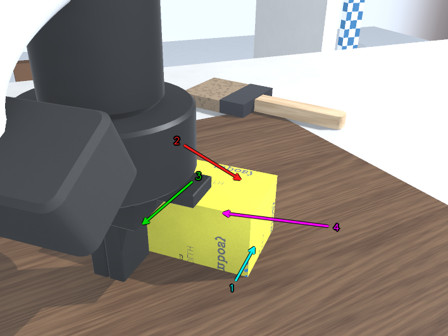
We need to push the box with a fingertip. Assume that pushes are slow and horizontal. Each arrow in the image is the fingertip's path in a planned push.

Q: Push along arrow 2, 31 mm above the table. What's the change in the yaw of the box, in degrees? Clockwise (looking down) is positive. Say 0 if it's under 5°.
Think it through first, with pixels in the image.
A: The push goes from (184, 145) to (239, 179).
In the image, it goes mostly right.
The center of mass is at (204, 210). Projected to the push's height, it's at (203, 190).
The push's line passes above the center of mass.
Pushing right, above the center of mass, turns it clockwise.
Answer: 10
